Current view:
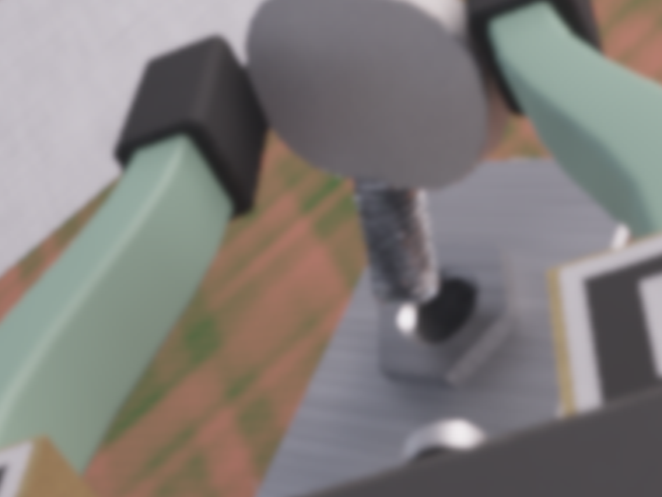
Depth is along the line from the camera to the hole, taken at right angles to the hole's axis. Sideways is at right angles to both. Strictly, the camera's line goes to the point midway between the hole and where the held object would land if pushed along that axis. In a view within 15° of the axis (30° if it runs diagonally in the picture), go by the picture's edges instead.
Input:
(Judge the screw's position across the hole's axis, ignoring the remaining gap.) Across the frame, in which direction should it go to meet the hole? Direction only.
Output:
right

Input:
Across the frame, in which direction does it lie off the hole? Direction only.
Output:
left

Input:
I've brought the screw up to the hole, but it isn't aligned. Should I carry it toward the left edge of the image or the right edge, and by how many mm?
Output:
The right edge, 2 mm

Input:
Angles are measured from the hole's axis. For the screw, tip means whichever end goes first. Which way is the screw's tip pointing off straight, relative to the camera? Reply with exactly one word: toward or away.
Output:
toward

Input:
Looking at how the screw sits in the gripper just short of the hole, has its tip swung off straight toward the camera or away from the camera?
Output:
Its tip has swung 3° toward the camera.

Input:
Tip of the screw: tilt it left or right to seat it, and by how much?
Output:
Right by 28°

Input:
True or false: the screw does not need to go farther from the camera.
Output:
True

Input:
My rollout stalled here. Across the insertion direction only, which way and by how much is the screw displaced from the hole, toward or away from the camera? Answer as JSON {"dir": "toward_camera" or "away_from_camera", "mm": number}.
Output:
{"dir": "away_from_camera", "mm": 1}
